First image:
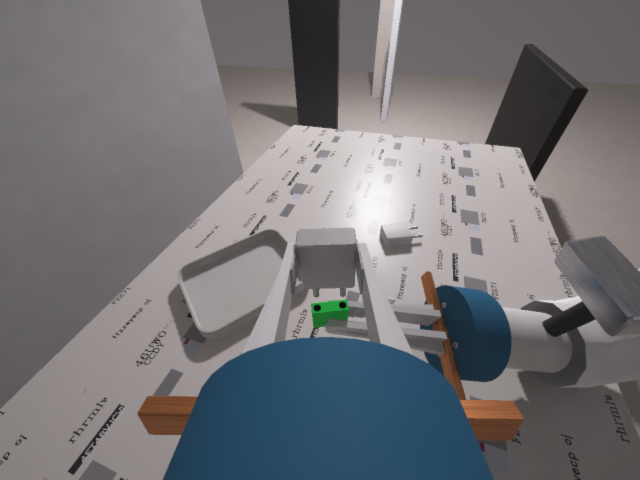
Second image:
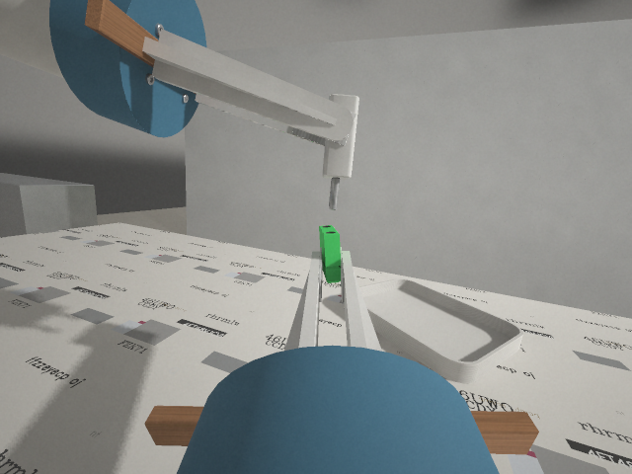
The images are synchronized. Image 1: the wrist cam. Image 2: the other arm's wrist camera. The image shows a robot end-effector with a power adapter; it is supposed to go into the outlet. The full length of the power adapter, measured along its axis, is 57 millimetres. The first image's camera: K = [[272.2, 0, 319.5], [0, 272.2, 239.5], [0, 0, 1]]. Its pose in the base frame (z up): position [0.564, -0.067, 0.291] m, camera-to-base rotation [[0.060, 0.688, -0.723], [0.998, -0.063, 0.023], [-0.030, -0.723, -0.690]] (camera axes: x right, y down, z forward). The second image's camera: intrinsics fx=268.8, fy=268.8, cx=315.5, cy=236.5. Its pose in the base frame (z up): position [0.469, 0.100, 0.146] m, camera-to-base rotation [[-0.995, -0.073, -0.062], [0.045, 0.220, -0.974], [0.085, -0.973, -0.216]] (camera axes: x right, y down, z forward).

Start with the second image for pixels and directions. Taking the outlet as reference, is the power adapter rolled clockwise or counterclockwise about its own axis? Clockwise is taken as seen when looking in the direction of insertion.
clockwise
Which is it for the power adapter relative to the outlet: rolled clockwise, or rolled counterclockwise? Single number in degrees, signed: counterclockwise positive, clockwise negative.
-7
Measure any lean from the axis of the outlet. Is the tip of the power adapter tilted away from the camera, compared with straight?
No
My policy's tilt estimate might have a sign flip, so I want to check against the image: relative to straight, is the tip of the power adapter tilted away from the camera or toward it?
The tip is tilted toward the camera.
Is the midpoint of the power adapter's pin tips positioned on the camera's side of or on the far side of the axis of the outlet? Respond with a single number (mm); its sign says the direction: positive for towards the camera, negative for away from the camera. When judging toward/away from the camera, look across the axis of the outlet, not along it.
-0.3
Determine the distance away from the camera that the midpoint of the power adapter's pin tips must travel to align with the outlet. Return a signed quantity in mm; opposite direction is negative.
-0.3
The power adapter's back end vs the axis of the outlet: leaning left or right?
right
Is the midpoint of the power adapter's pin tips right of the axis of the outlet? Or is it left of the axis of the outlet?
right
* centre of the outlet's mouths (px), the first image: x=329, y=306
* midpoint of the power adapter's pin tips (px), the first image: x=329, y=295
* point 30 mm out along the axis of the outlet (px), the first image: x=330, y=287
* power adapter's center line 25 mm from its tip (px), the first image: x=328, y=272
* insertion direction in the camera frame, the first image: [0.02, 0.61, 0.79]
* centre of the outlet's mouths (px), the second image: x=328, y=229
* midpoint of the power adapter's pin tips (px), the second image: x=332, y=208
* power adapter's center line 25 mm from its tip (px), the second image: x=336, y=165
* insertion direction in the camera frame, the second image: [0.06, 0.97, 0.22]
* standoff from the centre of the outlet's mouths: 12.5 mm
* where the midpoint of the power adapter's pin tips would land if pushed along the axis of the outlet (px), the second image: x=333, y=229
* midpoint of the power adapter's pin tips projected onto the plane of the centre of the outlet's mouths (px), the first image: x=329, y=302
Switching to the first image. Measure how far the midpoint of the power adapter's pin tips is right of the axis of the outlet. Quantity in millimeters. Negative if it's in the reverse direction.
-0.4
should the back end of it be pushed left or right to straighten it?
right
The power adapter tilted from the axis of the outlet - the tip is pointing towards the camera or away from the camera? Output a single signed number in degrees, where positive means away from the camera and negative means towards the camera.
-8
